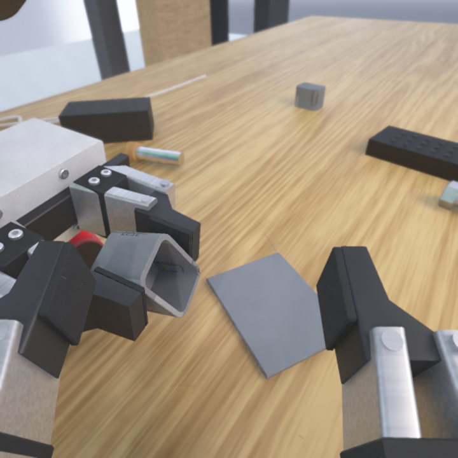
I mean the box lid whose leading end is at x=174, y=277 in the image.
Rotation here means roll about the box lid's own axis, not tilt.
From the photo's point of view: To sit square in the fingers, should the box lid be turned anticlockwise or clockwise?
clockwise
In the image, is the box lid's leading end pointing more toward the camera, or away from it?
toward
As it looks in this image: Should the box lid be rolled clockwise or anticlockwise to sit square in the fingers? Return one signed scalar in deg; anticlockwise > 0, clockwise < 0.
-22
